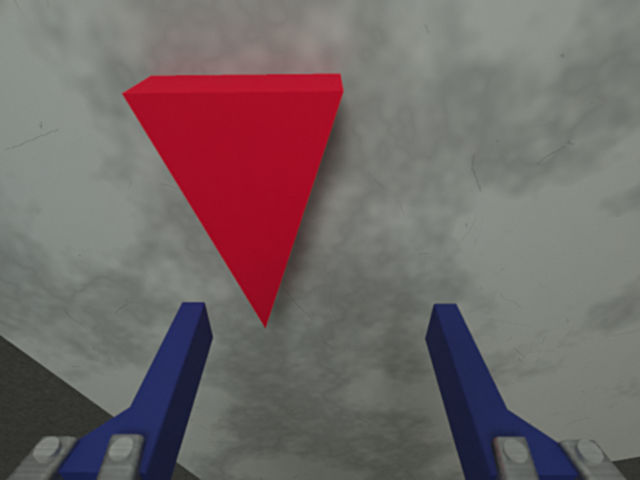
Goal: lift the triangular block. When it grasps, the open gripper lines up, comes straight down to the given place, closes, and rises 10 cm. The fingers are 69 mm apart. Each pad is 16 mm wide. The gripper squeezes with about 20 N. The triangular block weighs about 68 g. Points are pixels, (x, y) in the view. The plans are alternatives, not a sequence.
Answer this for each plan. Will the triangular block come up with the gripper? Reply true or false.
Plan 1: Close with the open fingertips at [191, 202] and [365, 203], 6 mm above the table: true
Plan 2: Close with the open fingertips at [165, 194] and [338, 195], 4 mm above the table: true
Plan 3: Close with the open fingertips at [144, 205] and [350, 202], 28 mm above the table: false
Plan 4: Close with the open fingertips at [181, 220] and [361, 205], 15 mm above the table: true
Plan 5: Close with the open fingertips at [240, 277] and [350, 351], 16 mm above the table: false
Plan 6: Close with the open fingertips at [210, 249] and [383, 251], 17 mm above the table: true
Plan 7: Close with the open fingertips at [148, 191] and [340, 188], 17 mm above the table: true
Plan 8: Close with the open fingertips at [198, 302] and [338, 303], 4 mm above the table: true
